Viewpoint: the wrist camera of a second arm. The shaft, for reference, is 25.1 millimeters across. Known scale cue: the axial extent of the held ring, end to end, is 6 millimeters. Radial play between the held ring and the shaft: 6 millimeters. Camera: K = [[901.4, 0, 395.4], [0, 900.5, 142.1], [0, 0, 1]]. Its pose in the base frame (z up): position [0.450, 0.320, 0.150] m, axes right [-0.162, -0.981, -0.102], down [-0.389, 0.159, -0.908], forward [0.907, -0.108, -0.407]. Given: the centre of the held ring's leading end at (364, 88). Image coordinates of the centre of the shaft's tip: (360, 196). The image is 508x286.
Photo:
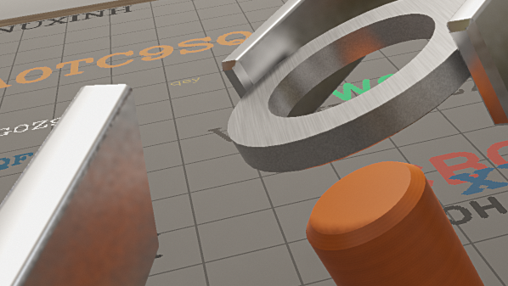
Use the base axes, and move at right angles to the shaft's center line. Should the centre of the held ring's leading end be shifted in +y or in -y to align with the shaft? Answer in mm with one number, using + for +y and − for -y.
8.8
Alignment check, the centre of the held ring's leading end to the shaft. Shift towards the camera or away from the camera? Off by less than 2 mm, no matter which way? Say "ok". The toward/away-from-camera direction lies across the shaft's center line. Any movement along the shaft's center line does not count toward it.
Towards
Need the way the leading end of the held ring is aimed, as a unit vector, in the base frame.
[-0.01, -0.34, -0.94]
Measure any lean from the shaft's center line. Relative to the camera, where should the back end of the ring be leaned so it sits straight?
Toward the camera
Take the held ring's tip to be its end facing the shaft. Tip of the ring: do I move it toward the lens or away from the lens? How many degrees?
Away from the lens, 2°
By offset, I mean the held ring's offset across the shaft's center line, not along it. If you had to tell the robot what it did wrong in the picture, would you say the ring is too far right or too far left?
I'd say it's too far right.
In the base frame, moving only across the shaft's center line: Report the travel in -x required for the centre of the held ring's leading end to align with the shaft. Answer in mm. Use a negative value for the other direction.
19.6
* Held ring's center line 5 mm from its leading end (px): (352, 67)
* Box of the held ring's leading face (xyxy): [243, 15, 491, 173]
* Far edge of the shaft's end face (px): (349, 174)
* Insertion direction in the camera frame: [0.43, 0.79, 0.44]
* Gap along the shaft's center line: 10.8 mm
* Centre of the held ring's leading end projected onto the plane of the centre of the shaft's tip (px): (387, 131)
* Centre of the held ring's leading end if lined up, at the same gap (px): (333, 151)
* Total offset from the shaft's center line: 21.8 mm
